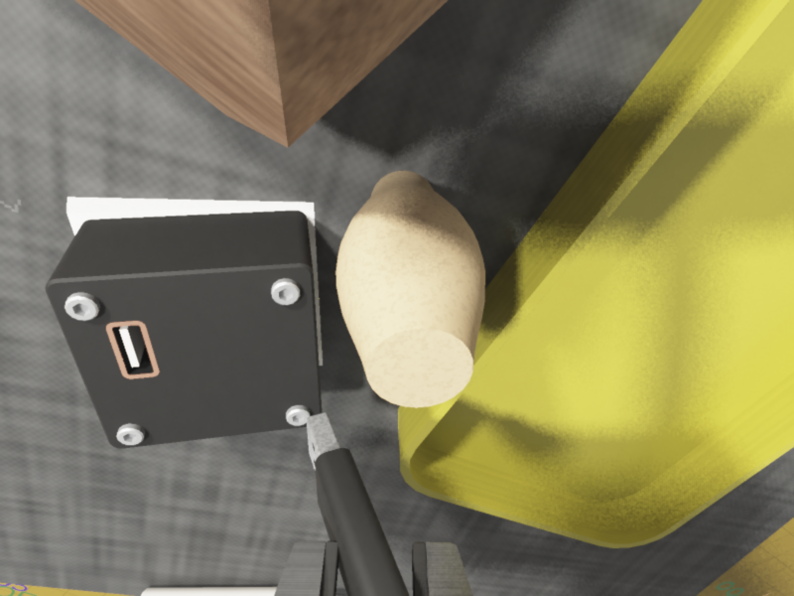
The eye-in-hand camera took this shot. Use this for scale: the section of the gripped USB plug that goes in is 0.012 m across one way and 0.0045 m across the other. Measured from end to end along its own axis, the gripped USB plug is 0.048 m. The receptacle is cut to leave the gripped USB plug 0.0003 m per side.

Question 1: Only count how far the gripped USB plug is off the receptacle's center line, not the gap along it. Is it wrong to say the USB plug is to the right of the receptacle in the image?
No
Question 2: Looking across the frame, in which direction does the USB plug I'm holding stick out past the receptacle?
To the right.
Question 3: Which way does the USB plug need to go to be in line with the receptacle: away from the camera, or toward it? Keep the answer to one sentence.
It needs to go toward the camera.
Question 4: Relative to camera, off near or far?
Far
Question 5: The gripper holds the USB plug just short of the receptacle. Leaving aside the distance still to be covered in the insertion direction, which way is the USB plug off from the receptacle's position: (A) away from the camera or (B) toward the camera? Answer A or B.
A
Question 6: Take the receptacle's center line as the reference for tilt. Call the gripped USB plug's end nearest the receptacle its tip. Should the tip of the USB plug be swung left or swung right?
It should be swung right.
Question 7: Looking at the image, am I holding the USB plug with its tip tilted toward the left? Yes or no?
Yes
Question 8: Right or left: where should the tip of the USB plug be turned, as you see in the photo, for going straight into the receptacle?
right
